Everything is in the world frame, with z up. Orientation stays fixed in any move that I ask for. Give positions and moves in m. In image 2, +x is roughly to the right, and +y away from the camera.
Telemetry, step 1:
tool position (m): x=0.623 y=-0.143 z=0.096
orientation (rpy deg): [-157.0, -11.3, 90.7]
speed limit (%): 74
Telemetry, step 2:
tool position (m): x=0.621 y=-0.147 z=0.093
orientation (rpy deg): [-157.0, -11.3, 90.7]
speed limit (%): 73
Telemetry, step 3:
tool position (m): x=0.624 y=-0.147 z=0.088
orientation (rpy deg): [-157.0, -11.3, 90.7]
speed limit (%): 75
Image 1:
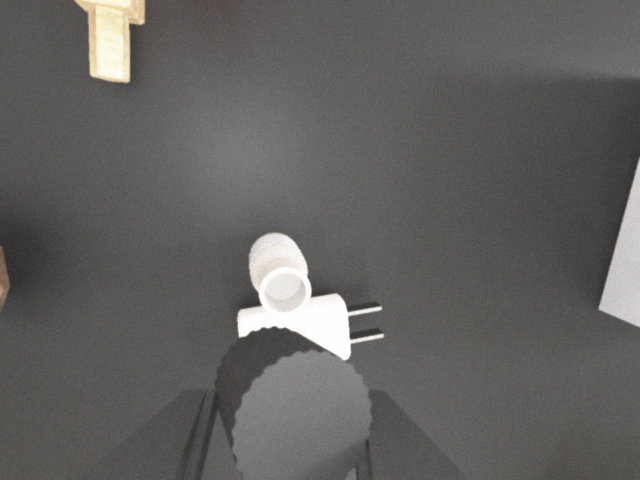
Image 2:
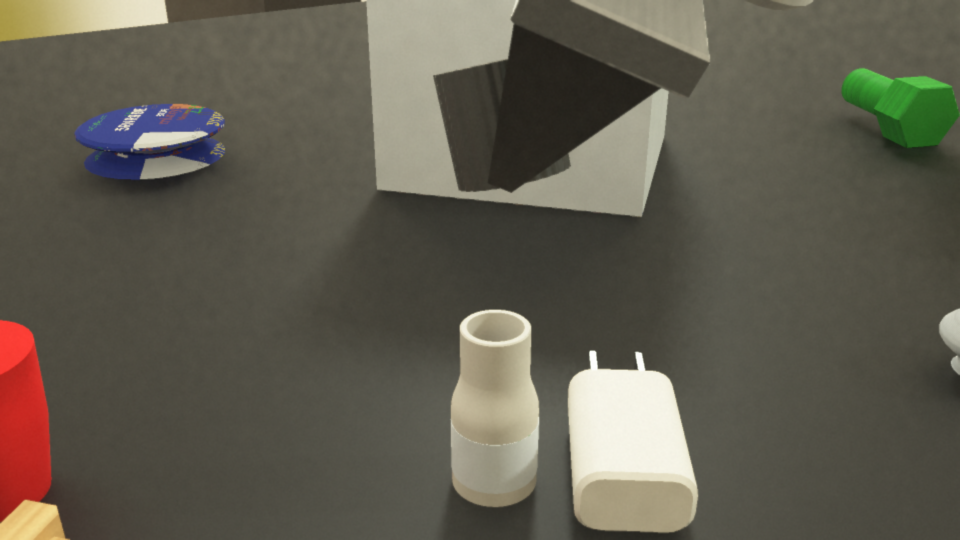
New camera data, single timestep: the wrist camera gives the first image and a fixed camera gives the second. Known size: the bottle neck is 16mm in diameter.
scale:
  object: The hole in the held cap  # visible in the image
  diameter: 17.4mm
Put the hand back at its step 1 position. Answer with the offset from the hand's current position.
x=-0.001 y=0.004 z=0.008
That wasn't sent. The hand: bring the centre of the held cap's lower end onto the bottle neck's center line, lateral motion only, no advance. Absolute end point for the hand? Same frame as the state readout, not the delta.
x=0.619 y=-0.140 z=0.088
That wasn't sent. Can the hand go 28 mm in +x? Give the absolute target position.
x=0.652 y=-0.147 z=0.088
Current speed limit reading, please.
75%
